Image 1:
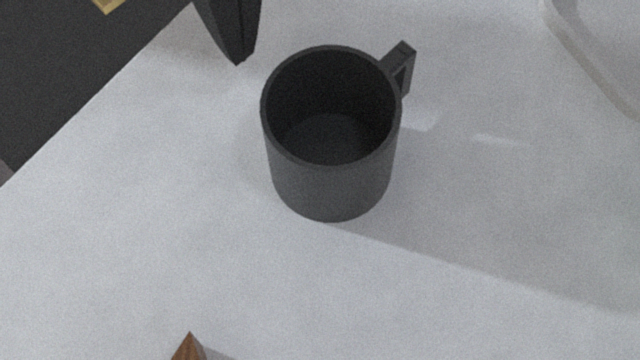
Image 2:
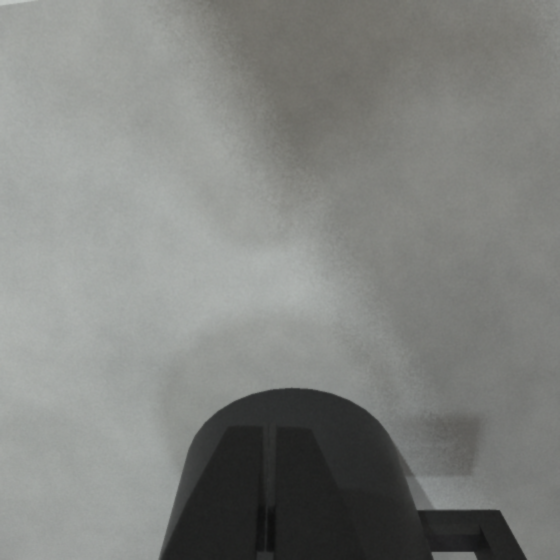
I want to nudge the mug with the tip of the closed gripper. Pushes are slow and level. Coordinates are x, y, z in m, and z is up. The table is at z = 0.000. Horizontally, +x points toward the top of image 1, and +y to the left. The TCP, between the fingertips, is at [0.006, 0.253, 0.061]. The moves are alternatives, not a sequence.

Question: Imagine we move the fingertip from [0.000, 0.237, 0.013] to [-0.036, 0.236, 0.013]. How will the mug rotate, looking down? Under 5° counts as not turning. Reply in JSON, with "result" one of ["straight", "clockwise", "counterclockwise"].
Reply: {"result": "counterclockwise"}

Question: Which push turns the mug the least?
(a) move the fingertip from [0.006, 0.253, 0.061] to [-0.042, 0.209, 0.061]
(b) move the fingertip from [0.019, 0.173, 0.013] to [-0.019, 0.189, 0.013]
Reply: (b)

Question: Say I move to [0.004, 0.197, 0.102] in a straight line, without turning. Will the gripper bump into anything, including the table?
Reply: No

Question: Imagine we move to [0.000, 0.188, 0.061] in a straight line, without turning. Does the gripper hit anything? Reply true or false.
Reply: true

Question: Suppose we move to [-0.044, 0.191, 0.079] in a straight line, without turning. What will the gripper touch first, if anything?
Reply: The mug

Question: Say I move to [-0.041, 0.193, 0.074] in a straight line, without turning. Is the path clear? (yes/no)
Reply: no
